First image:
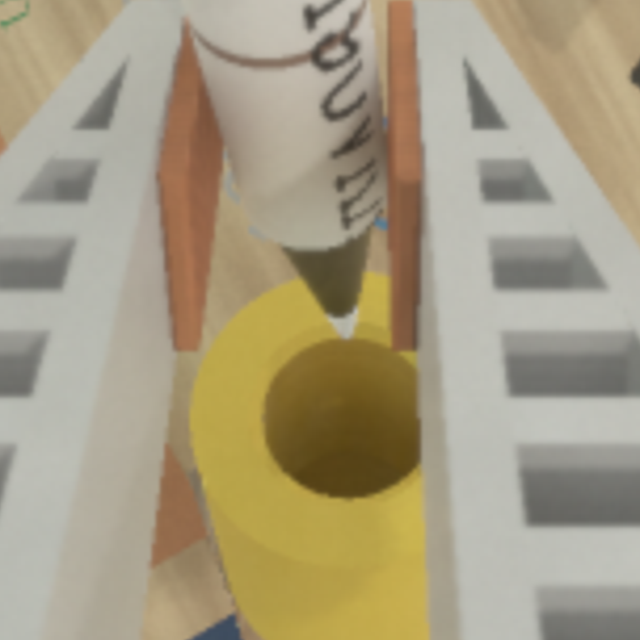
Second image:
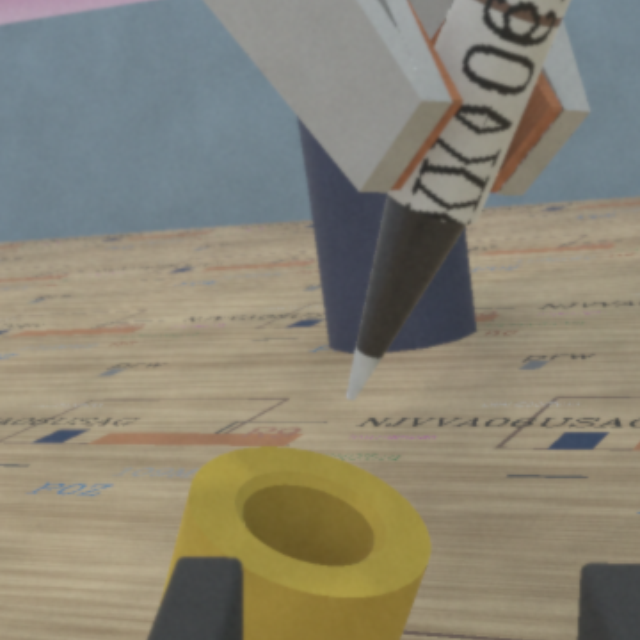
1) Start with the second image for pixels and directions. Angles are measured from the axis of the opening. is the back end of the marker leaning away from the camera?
yes
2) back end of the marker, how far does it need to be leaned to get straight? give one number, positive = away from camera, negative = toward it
-2°
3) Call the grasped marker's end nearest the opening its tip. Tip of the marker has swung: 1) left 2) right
1
